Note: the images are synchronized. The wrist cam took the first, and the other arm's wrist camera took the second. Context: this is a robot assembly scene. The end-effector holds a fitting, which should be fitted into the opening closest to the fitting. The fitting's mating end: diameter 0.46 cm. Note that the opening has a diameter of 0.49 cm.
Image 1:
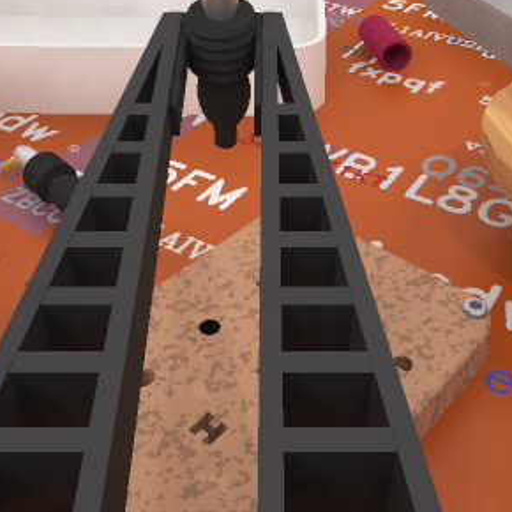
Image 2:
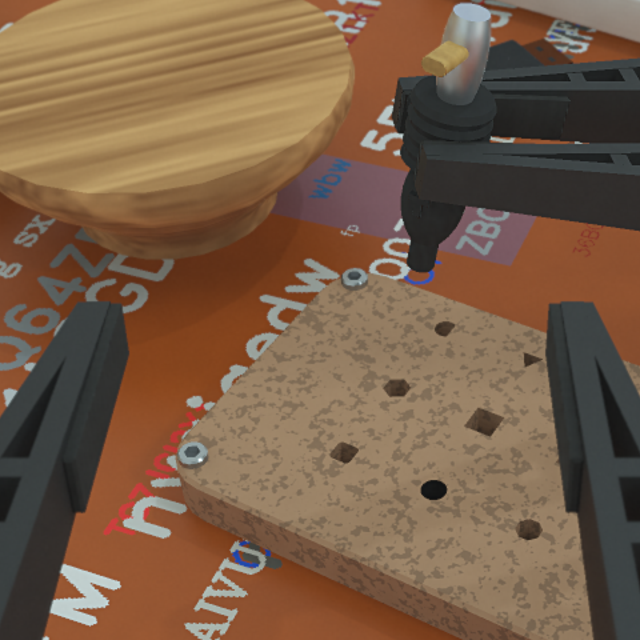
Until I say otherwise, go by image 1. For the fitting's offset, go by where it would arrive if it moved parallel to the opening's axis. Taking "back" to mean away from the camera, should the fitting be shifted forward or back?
back

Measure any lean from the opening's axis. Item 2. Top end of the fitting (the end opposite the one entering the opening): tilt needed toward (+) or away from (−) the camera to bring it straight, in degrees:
-12°

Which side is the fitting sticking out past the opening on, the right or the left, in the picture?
right
